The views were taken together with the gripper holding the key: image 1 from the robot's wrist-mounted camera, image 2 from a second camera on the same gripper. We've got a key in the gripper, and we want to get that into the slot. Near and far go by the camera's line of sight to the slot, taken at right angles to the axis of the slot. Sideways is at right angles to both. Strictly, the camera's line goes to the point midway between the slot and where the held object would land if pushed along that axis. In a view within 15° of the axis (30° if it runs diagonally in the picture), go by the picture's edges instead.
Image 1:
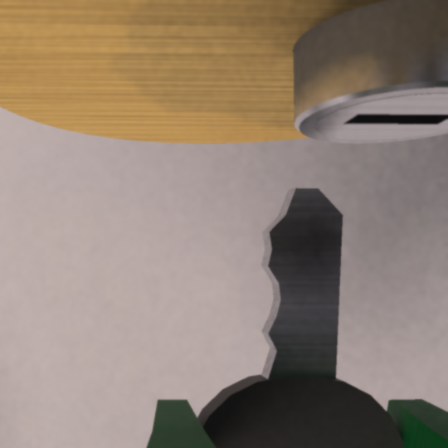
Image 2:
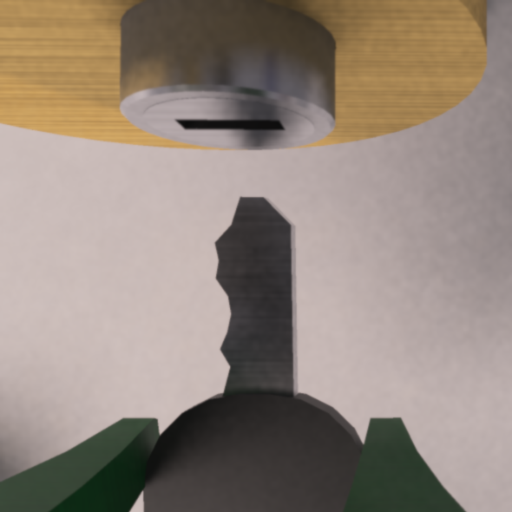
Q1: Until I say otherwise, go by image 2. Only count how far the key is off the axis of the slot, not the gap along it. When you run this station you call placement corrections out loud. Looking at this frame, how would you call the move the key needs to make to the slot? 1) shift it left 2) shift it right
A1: 1
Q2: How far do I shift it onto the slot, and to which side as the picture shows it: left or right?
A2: 2 mm to the left
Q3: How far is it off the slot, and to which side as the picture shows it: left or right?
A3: 2 mm to the right
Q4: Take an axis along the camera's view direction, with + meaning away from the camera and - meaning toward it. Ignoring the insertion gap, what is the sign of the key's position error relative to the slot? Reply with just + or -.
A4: +
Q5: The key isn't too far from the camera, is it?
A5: Yes, it is.
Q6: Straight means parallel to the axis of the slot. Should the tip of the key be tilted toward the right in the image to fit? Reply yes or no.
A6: yes
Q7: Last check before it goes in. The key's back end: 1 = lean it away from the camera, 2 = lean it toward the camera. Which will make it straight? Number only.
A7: 2
